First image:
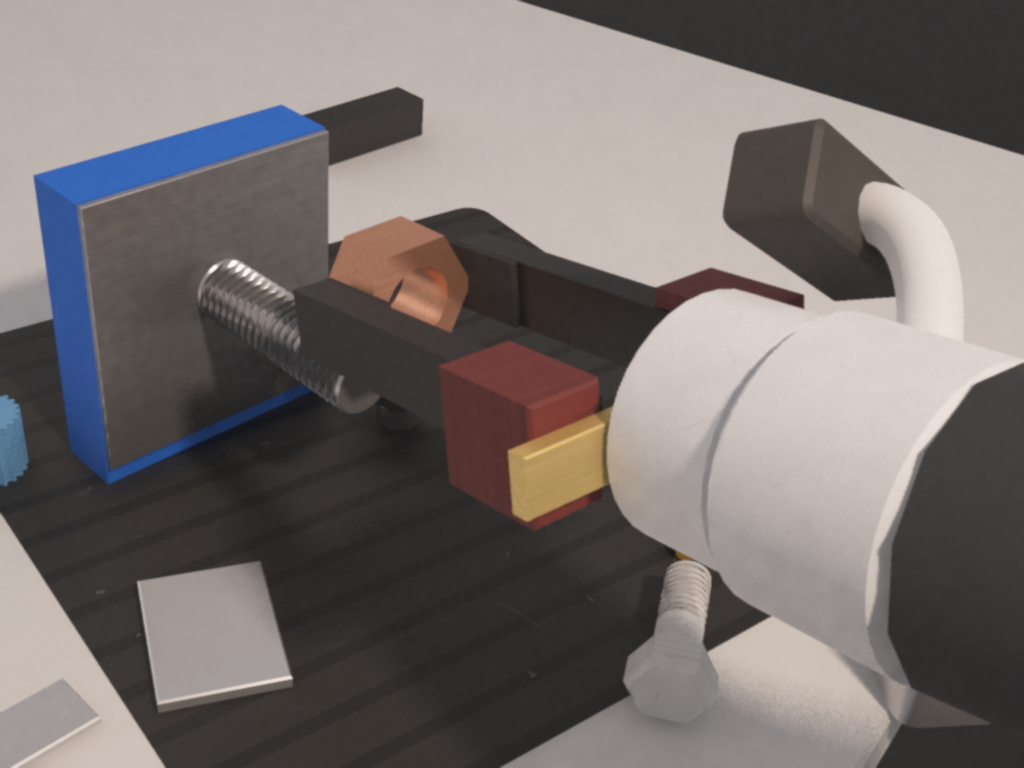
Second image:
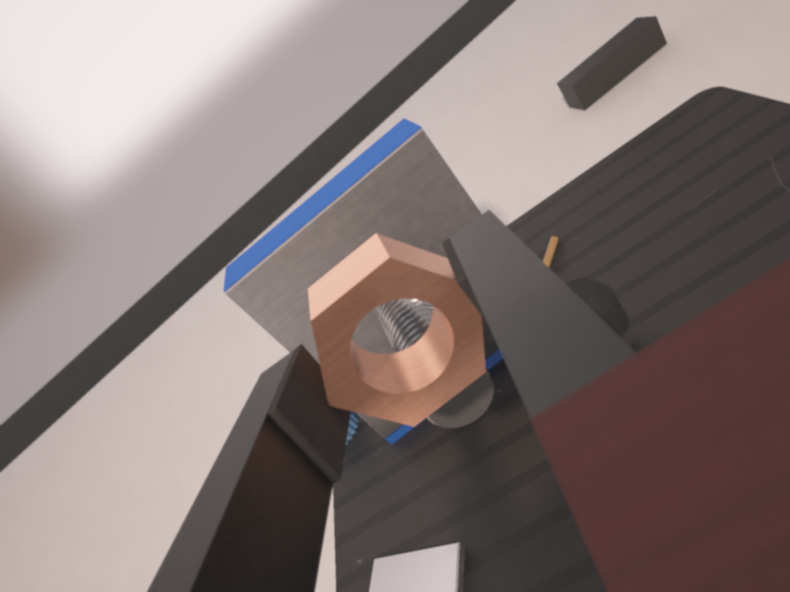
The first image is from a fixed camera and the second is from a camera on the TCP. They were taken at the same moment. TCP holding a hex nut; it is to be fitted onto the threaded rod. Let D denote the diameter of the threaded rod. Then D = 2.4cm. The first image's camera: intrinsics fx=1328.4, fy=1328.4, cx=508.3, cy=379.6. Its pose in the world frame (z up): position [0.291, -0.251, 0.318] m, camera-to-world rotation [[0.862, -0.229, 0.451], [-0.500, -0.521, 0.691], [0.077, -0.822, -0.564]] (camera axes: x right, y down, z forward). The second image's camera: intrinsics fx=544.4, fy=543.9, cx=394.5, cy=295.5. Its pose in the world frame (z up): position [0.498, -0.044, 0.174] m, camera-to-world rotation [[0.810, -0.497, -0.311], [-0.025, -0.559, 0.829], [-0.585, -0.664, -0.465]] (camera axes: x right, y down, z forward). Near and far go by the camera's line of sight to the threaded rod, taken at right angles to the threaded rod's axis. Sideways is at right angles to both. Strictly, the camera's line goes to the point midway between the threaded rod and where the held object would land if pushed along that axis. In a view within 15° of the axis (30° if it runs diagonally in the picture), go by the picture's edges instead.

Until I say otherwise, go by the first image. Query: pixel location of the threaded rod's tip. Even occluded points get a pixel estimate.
(364, 383)
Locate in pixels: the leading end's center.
(374, 281)
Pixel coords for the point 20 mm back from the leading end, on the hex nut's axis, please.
(416, 303)
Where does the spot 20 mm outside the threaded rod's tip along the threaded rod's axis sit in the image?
(405, 411)
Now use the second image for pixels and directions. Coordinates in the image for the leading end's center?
(388, 313)
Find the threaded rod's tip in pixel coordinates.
(459, 398)
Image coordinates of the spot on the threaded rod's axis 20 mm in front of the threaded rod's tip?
(484, 440)
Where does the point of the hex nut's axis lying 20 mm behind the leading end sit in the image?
(402, 346)
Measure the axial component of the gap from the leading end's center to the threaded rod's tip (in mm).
1.9 mm
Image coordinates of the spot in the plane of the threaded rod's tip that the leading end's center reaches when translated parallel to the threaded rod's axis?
(386, 310)
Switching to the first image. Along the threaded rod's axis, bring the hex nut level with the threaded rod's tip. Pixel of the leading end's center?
(370, 279)
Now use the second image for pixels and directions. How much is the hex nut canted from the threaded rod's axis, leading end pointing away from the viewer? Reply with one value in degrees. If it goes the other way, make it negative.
4.5
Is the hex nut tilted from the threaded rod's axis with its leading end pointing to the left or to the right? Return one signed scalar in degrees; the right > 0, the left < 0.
1.8
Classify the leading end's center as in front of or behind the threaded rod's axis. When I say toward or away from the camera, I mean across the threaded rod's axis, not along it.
In front
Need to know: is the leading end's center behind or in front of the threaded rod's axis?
In front
